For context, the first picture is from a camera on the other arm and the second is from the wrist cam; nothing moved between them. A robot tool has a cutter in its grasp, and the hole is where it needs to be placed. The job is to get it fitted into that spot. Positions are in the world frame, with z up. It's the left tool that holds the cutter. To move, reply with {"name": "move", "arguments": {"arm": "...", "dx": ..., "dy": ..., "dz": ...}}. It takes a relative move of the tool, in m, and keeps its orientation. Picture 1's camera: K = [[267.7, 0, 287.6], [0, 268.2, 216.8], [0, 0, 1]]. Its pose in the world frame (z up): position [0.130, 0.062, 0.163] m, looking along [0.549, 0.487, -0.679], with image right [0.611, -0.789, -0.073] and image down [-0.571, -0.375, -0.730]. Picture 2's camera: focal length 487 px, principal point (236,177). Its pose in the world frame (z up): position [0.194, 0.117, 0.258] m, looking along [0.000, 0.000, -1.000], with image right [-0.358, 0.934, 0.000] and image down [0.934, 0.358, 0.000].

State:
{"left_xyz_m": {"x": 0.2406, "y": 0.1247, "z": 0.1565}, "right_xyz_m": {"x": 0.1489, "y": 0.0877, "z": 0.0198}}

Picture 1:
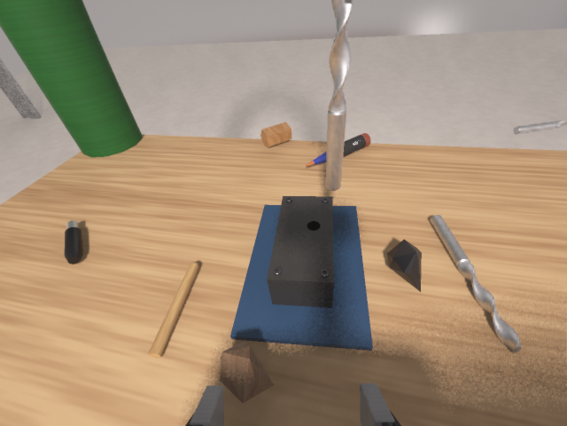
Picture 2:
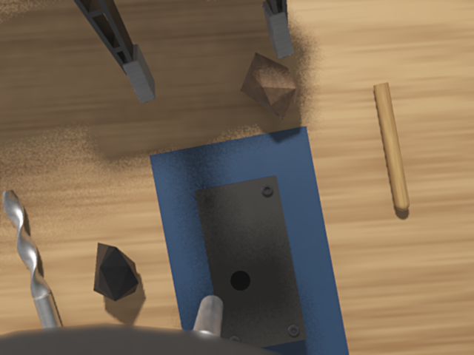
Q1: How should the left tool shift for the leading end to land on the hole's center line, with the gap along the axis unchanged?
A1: {"name": "move", "arguments": {"arm": "left", "dx": -0.0072, "dy": 0.0096, "dz": 0.0000}}
